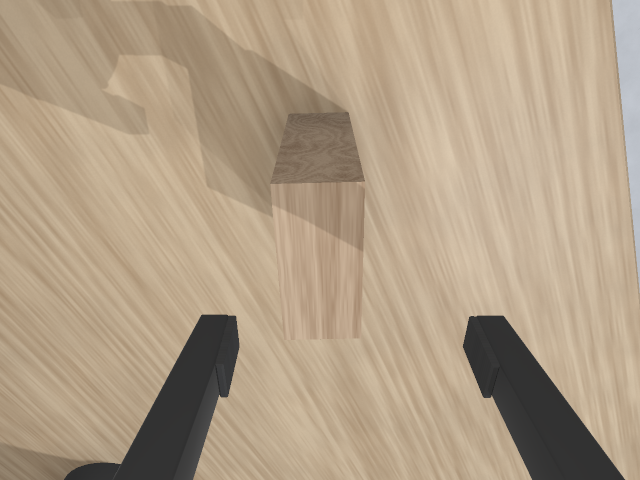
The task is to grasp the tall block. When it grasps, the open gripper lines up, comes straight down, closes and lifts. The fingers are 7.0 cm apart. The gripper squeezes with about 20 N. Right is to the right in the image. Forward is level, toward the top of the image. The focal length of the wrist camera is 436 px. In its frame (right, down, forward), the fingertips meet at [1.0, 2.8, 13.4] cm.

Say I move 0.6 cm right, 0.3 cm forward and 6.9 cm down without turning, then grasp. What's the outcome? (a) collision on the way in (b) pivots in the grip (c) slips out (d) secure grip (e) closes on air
d
